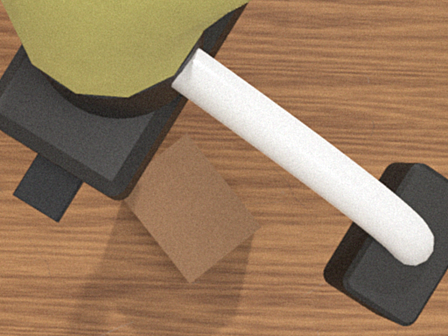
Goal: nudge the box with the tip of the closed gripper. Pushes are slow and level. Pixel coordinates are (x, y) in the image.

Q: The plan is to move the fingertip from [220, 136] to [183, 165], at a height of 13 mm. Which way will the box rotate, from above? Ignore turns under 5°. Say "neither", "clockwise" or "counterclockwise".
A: counterclockwise
